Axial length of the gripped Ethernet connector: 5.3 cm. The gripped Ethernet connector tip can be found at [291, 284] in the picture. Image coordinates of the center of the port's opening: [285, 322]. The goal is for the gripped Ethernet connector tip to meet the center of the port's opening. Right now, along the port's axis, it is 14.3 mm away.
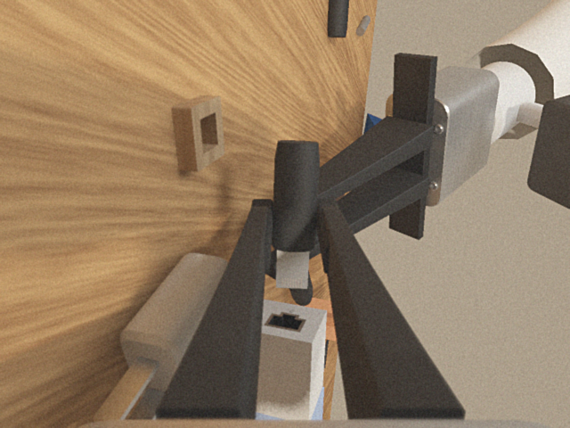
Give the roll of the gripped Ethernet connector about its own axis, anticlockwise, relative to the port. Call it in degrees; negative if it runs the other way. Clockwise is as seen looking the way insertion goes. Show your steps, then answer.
Across its leading end, its midline runs from [275, 284] to [306, 285]
Matched to the port, that would run from [276, 282] to [306, 287]
So it's rolled about 18° anticlockwise
Answer: +18

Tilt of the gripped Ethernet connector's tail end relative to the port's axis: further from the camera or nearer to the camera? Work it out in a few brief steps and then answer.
If it were straight, the gripped Ethernet connector would be seen about 63° from end-on
It's seen about 67° from end-on
Its tail end leans 67 - 63 = 4° further from the camera, so its leading end points nearer to the camera
Answer: Further

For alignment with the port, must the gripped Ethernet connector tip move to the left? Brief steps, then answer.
Leading end at [291, 284], port at [285, 322]
Gap along the axis ≈ 14.3 mm
Pushed straight in, it lands at [290, 318]
Its miss has a component of 5.2 px to the right
Scale that way ≈ 2.62 px/mm
Offset = 5.2 / 2.62 = 2.0 mm
Answer: Yes

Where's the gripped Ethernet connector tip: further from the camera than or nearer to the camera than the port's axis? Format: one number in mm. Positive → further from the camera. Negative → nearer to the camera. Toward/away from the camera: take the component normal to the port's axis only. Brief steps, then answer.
Leading end at [291, 284], port at [285, 322]
Gap along the axis ≈ 14.3 mm
Pushed straight in, it lands at [290, 318]
Its miss has a component of 4.5 px further from the camera
Scale that way ≈ 1.42 px/mm
Offset = 4.5 / 1.42 = 3.2 mm
Answer: +3.2

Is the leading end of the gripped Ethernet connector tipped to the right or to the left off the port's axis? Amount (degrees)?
Left, 1 deg

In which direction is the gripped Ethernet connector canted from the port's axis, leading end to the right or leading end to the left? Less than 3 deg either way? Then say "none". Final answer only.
none

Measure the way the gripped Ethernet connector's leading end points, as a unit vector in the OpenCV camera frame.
[-0.04, 0.97, 0.25]

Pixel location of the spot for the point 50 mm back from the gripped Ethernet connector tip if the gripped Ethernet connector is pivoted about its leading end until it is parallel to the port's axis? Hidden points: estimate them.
[294, 152]
